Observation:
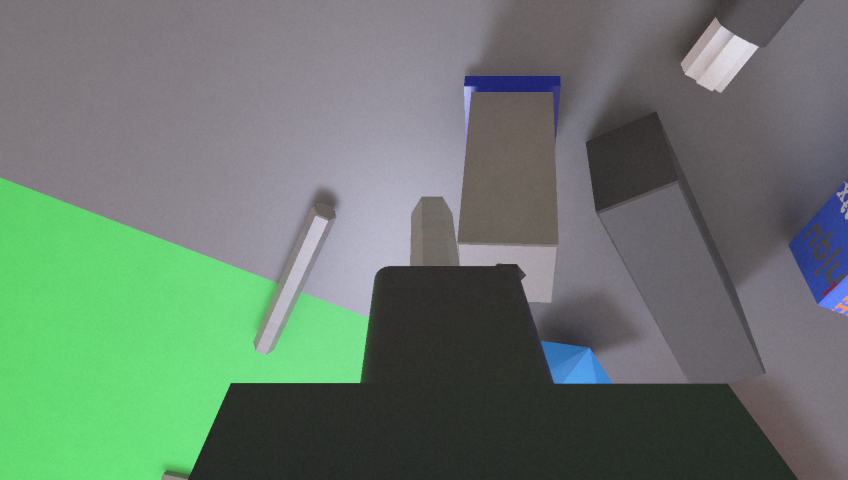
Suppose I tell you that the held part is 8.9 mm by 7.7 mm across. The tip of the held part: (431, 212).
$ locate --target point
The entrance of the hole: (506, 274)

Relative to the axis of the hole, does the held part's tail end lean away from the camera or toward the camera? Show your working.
If it were straight, the held part would be seen about 46° from end-on
It's seen about 20° from end-on
Its tail end leans 46 - 20 = 26° toward the camera, so its leading end points away from the camera
=> toward
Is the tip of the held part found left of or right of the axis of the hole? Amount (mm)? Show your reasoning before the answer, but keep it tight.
Leading end at (431, 212), hole at (506, 274)
Gap along the axis ≈ 1.9 mm
Pushed straight in, it lands at (432, 206)
Its miss has a component of 78.8 px left
Scale that way ≈ 4.34 px/mm
Offset = 78.8 / 4.34 = 18.2 mm
=> left, 18.2 mm
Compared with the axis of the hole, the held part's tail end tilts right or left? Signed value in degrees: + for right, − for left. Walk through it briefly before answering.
Leading end at (431, 212)
20 mm back along its center line: (433, 247)
If it were straight, that would be at (422, 284)
The difference has a component of 10.3 px right
At about 5.12 px/mm, that's 10.3 / 5.12 = 2.0 mm
Its tail end leans asin(2.0 / 20) = 6° that way, so its leading end points left
=> 6
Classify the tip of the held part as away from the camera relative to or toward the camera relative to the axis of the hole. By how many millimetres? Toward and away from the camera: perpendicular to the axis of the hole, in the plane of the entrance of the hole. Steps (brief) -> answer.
Leading end at (431, 212), hole at (506, 274)
Gap along the axis ≈ 1.9 mm
Pushed straight in, it lands at (432, 206)
Its miss has a component of 62.4 px toward the camera
Scale that way ≈ 2.87 px/mm
Offset = 62.4 / 2.87 = 21.7 mm
=> toward, 21.7 mm
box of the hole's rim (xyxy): [488, 263, 525, 285]
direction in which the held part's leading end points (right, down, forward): [-0.01, -0.37, 0.93]
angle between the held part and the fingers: 0 degrees
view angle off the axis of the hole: 51 degrees
